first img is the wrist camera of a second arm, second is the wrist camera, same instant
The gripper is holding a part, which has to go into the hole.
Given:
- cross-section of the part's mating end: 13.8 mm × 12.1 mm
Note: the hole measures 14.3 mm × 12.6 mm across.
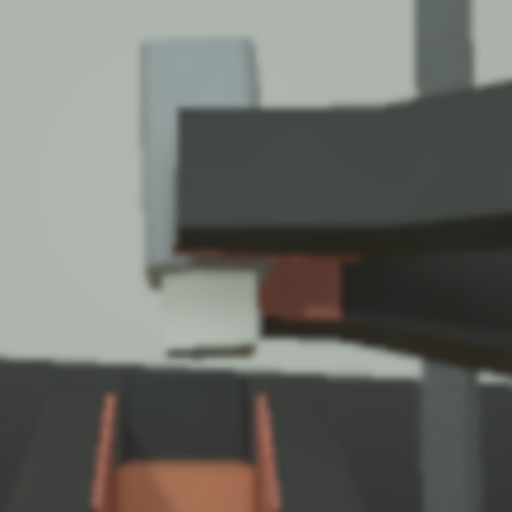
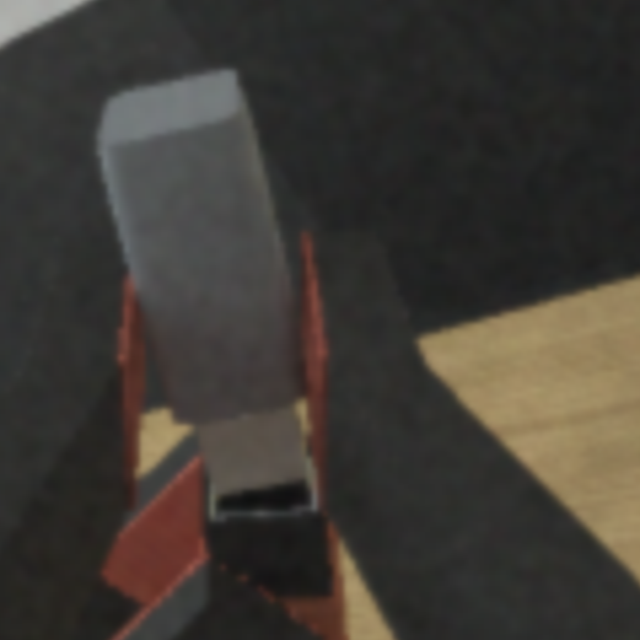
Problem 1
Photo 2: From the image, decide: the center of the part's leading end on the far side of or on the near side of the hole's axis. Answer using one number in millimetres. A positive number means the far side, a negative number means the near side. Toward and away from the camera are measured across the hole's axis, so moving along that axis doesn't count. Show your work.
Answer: Photo 2: tip at (260, 456), hole at (262, 476)
Photo 1: tip at (211, 353), hole at (186, 391)
Let g be the gap along the axis, d the offset away from photo 2's camera, and s the offset to the right in photo 2
s ≈ 0.0 mm
In photo 2 it looks 2.5 mm out along the axis: 0.8 g + 0.6 d = 2.5
In photo 1 it looks 3.8 mm across the axis (right is positive): -1.0 d - 0.04 s = 3.8
Solving: g = 6.0 mm, d = -3.8 mm
So: -3.8

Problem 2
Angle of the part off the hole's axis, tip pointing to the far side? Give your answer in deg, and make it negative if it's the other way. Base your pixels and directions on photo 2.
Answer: -3

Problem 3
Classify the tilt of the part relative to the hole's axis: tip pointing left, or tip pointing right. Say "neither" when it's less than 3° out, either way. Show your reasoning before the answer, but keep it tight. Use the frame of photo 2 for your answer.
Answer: Tip at (260, 456)
30 mm back along its center line: (206, 248)
If it were straight, that would be at (239, 249)
The difference has a component of 32.5 px left
At about 8.21 px/mm, that's 32.5 / 8.21 = 4.0 mm
Its rear end leans asin(4.0 / 30) = 8° that way, so its tip points right
So: Right

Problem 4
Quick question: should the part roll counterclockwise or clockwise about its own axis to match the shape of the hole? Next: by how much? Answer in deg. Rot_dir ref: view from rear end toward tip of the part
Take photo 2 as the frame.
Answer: Clockwise, 1°

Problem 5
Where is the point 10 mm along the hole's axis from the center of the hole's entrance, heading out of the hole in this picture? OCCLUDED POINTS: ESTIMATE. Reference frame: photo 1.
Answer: (186, 327)

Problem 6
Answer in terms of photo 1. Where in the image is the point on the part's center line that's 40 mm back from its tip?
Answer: (198, 109)

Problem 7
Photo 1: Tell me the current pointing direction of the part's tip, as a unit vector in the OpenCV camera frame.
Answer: [0.04, 0.95, -0.31]

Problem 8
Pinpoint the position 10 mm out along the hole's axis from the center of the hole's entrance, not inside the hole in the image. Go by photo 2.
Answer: (255, 412)

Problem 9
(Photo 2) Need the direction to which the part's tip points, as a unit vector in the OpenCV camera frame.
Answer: [0.23, 0.93, 0.28]

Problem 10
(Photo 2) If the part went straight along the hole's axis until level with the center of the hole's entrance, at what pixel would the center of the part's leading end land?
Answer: (264, 495)

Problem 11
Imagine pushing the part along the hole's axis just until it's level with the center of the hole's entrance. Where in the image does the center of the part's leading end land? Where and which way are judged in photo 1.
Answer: (211, 391)

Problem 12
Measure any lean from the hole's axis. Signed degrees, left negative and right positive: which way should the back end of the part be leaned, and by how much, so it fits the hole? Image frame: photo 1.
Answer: +2°

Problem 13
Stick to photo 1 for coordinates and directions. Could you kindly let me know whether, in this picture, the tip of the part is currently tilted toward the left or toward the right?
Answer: The tip is tilted toward the right.
